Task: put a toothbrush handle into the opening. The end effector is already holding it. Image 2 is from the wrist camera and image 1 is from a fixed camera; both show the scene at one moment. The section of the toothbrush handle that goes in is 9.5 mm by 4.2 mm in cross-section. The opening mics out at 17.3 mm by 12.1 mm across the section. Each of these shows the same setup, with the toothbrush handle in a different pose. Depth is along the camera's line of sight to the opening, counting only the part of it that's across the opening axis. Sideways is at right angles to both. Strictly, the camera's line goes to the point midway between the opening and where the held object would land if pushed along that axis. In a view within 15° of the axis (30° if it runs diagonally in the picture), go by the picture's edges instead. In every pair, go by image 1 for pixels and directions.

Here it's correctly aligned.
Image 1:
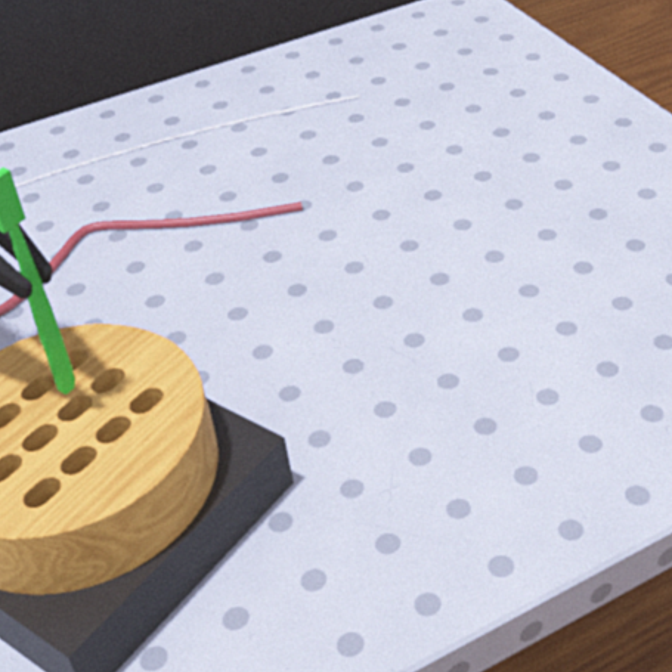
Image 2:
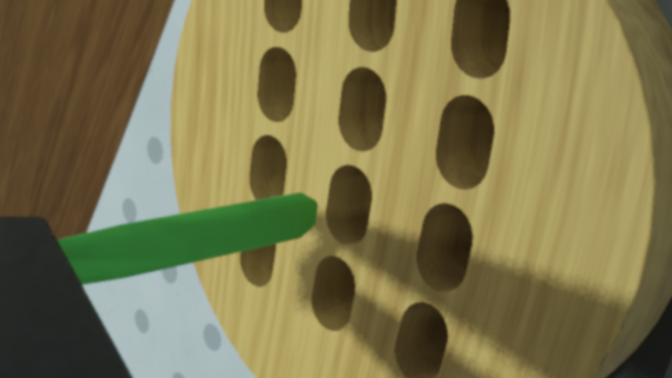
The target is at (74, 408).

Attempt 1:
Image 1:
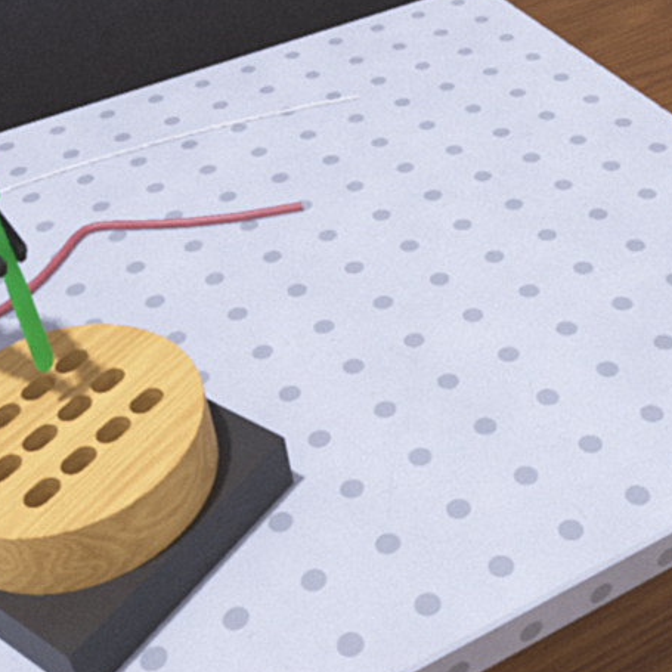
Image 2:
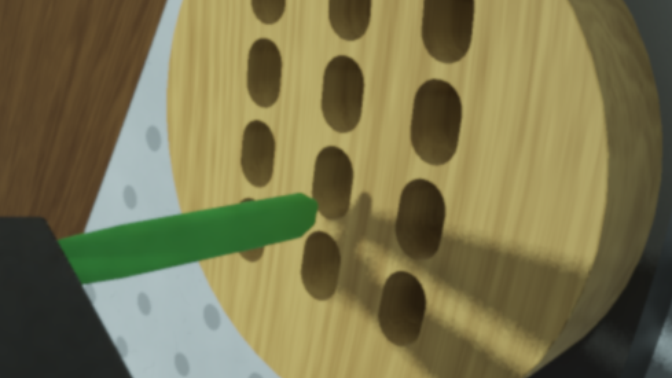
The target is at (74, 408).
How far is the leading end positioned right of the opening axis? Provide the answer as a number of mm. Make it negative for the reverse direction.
-6

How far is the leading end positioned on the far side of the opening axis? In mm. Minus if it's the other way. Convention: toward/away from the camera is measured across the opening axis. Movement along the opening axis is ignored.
10

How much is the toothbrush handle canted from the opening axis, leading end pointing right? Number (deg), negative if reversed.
1

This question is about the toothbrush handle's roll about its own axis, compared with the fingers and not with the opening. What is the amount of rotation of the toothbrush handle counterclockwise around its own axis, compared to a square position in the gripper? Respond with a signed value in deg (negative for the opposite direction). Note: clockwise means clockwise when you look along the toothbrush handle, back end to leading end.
0

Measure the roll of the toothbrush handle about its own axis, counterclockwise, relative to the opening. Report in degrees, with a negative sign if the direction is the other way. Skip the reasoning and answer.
0
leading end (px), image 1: (47, 368)

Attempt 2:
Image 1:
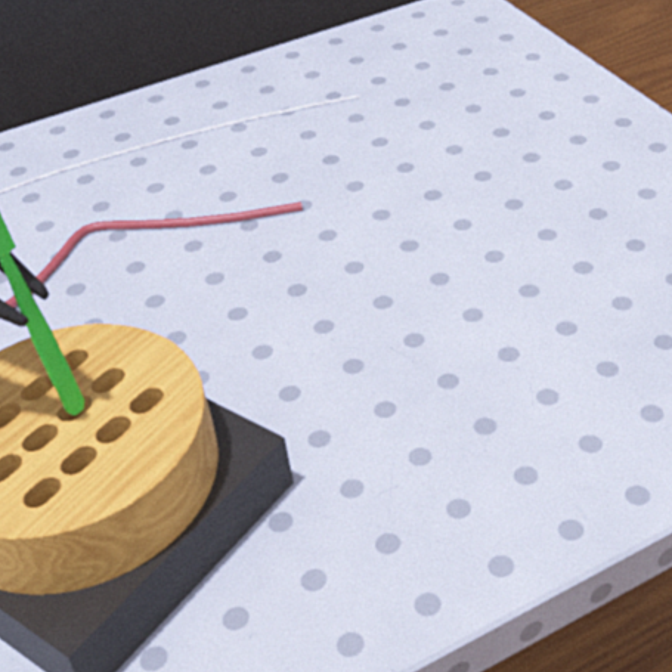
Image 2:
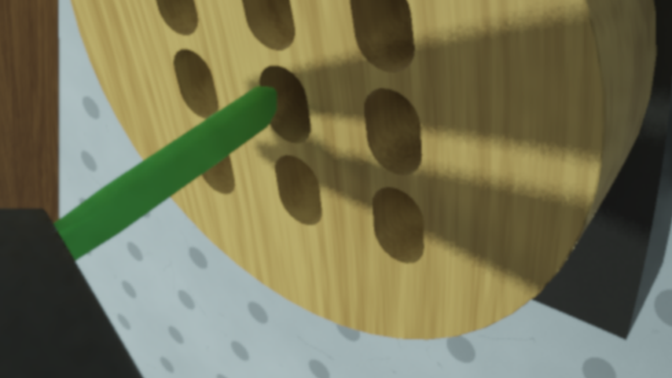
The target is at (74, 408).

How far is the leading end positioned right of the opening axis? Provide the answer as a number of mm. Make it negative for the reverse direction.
1

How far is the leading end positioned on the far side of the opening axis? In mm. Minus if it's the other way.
-3

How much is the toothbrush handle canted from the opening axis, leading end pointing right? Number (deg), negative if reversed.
5

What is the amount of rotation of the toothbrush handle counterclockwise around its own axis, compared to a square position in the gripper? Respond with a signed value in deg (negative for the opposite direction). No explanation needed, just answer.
-7

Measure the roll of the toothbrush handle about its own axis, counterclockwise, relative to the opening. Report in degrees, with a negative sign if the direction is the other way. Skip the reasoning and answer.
-10
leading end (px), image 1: (78, 411)

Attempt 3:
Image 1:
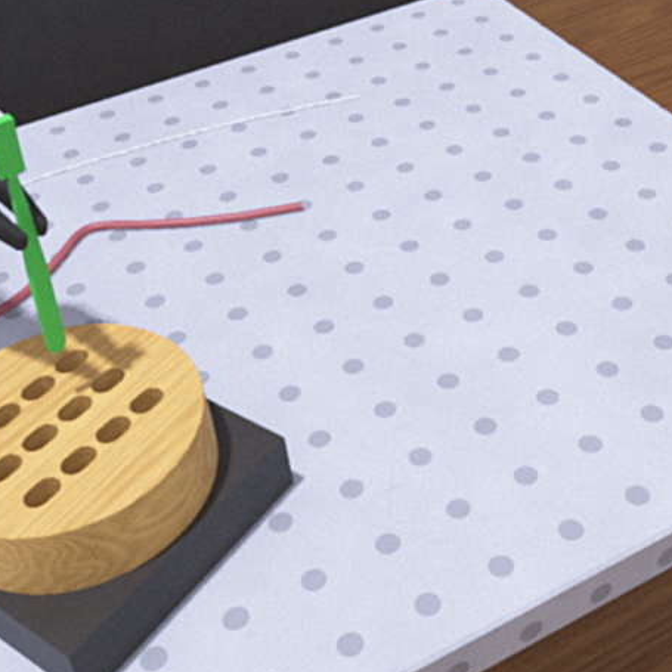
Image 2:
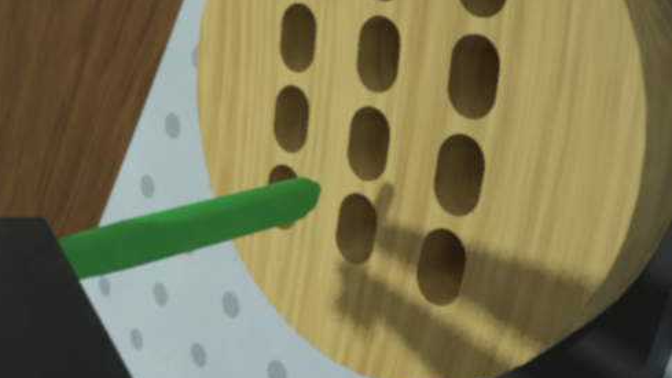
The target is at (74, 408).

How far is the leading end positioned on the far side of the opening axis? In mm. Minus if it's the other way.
10

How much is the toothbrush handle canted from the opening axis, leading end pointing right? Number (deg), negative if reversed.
-3

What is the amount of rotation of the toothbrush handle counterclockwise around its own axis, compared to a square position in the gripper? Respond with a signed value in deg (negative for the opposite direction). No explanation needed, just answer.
-14

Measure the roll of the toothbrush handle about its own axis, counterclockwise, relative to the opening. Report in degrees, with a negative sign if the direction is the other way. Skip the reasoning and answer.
-15
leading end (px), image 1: (58, 350)
